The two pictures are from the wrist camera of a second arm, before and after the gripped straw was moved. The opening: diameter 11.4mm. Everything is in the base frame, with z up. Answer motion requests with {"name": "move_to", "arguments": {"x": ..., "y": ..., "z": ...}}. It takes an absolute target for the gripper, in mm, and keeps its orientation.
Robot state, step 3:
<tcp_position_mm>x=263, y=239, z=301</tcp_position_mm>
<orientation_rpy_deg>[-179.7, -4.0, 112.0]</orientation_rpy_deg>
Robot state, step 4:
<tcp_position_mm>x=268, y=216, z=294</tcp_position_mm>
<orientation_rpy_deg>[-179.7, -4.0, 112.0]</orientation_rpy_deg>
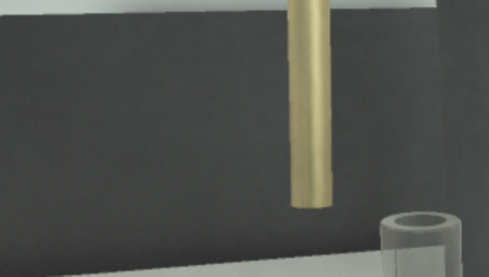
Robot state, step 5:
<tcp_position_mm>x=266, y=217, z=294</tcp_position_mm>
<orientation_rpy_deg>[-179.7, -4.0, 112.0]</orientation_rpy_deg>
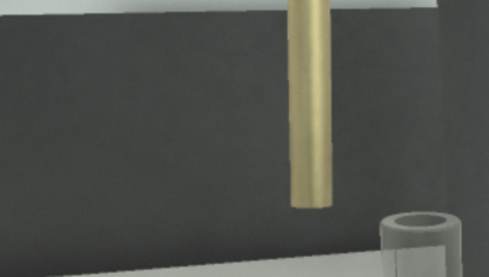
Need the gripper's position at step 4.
x=268, y=216, z=294
